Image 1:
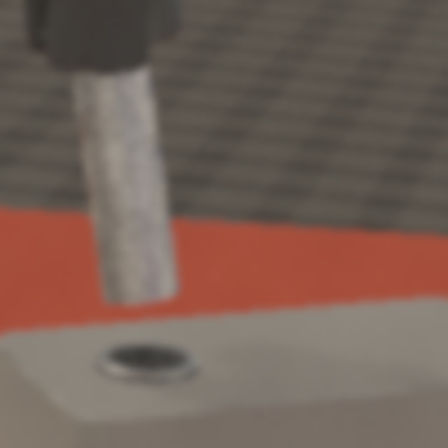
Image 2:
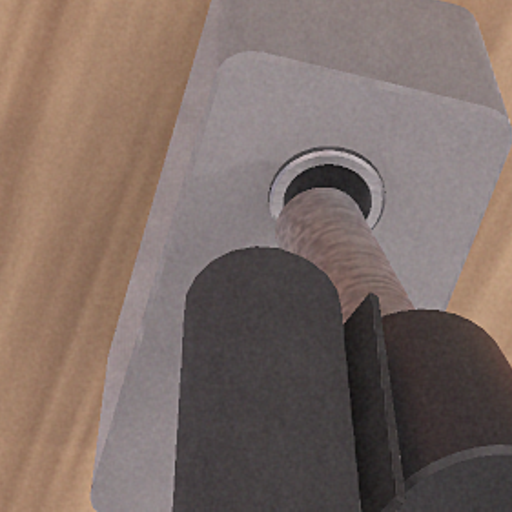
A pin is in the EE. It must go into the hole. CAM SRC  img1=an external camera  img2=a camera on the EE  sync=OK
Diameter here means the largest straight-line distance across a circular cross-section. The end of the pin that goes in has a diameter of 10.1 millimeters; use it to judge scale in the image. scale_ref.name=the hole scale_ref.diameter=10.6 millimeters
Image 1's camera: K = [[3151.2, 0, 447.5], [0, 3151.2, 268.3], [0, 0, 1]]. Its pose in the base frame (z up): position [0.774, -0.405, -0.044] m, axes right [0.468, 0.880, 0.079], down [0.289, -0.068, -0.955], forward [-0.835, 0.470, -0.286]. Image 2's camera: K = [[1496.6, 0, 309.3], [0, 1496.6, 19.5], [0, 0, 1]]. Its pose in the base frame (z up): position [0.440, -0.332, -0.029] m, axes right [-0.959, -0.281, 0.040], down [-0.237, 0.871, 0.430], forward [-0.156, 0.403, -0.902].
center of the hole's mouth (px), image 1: (147, 357)
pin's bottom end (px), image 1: (141, 295)
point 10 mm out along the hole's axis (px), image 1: (151, 287)
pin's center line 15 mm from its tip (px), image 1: (126, 185)
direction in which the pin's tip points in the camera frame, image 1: [0.11, 0.97, 0.22]
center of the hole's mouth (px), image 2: (327, 202)
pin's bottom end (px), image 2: (318, 227)
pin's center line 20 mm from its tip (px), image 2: (364, 321)
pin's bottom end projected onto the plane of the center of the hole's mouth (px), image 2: (315, 182)
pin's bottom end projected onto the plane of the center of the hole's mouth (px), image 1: (137, 364)
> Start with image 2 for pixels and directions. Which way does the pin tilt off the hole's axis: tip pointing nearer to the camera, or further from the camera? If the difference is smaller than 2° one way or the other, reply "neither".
further
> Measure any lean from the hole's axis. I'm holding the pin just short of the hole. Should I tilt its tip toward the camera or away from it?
Toward the camera.
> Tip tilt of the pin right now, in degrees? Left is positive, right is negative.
+11°
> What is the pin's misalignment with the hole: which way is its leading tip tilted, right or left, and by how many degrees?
Left, 11 degrees
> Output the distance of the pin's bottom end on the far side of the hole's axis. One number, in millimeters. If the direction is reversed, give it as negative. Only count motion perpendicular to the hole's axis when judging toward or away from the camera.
-3.0
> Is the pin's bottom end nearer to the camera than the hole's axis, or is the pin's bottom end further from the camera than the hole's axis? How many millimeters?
nearer, 3.0 mm
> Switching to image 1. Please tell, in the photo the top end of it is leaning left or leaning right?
left
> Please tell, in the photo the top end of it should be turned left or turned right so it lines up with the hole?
right
